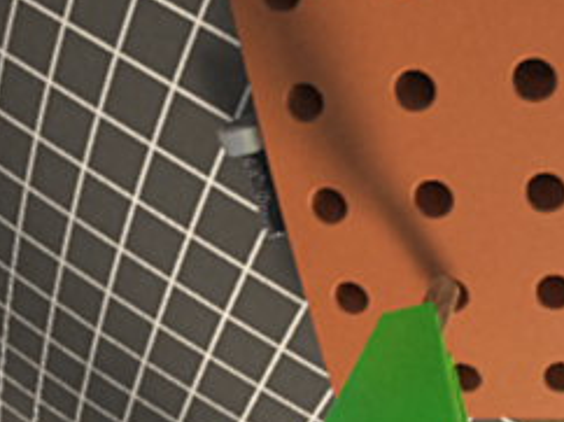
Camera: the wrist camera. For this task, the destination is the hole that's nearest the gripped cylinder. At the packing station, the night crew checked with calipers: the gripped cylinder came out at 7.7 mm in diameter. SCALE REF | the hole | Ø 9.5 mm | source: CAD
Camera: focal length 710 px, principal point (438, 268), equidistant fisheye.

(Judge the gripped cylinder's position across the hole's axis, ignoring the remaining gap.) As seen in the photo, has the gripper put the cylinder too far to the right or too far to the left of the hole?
It has put it too far to the left.
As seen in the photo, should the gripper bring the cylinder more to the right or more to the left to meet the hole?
It should bring it more to the right.
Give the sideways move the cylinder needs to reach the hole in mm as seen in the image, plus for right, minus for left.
+1.7 mm
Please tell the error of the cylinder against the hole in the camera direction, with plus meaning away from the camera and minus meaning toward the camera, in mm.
-2.2 mm
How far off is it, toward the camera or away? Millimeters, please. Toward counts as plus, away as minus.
+2.2 mm
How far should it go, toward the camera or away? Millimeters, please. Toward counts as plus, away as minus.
-2.2 mm
